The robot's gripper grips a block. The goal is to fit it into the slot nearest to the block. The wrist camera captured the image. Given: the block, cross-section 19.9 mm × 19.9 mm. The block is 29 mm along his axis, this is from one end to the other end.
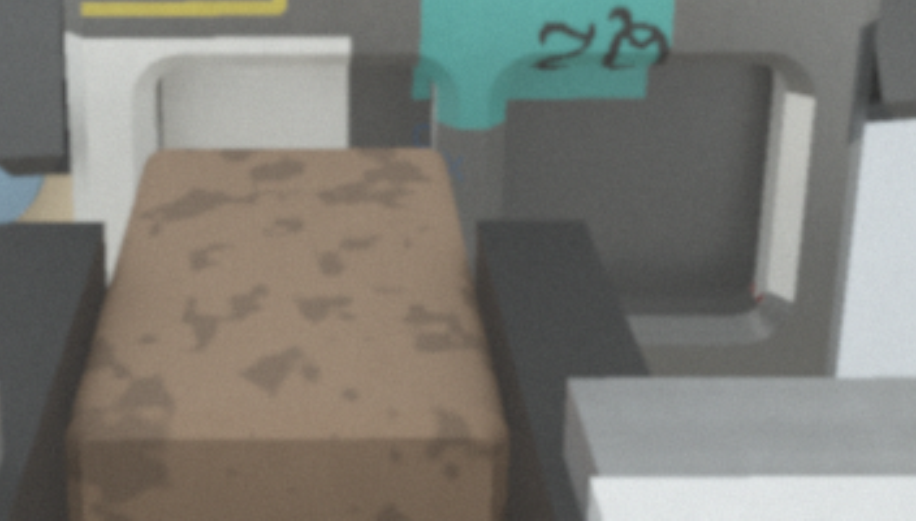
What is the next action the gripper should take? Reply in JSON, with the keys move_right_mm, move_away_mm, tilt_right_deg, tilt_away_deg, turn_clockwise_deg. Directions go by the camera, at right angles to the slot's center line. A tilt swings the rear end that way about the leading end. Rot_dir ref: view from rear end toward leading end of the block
{"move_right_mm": -0.1, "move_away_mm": 0.4, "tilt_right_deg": 0, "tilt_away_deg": 0, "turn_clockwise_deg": 0}
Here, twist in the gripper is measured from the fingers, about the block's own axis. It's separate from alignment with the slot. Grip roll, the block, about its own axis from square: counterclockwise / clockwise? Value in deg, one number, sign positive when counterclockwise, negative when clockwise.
0.0
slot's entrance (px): (295, 204)
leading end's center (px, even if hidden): (295, 278)
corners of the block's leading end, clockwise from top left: (157, 155), (432, 154), (426, 395), (165, 396)
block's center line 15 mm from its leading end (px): (292, 416)
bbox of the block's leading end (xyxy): [157, 154, 432, 396]
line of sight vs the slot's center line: 27.0 deg
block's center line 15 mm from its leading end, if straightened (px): (293, 416)
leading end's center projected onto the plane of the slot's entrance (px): (297, 200)
